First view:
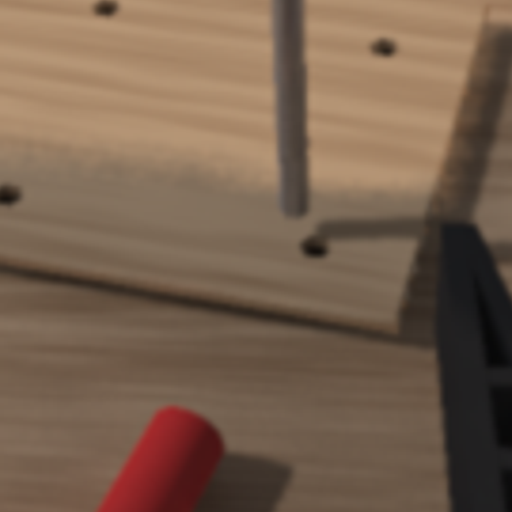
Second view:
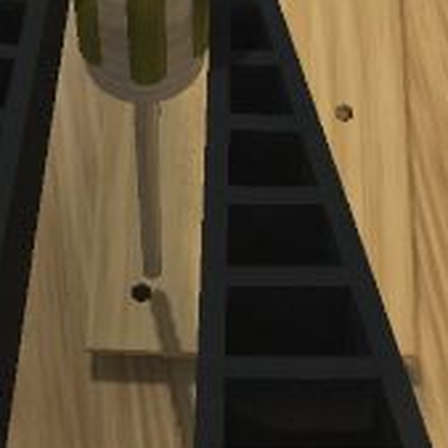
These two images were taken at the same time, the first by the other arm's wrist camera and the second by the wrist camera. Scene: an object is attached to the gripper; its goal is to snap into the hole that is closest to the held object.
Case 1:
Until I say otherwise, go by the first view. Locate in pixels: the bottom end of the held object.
(294, 210)
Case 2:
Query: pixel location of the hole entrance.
(315, 246)
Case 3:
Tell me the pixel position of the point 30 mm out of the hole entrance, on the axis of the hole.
(312, 55)
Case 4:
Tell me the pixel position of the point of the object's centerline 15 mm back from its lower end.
(291, 115)
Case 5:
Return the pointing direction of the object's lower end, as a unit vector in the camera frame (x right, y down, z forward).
[0.04, 0.78, 0.62]
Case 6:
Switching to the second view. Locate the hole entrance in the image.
(141, 292)
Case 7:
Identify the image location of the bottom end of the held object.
(152, 271)
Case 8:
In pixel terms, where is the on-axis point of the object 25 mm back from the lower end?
(150, 219)
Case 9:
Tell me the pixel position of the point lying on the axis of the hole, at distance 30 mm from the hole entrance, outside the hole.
(133, 232)
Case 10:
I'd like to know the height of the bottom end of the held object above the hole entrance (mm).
3.3
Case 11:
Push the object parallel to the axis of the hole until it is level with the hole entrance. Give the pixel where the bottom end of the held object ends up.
(153, 277)
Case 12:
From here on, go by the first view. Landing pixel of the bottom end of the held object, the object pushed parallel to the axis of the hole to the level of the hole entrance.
(295, 230)
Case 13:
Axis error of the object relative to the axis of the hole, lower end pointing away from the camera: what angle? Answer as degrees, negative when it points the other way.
-1
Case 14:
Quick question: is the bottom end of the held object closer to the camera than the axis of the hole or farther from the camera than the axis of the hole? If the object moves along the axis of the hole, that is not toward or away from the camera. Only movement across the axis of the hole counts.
farther
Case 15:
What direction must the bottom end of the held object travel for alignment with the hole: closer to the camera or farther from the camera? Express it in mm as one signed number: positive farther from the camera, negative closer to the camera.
-2.9
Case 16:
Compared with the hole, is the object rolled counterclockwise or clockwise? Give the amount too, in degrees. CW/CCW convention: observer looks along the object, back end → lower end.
Hard to tell from this view: somewhere between 16° clockwise and 15° counterclockwise. I'd look again from closer, or from another side.
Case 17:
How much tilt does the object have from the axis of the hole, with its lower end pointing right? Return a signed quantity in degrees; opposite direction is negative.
0
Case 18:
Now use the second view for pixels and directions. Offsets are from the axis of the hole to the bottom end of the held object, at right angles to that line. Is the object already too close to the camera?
No
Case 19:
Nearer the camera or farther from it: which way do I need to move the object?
Nearer the camera.
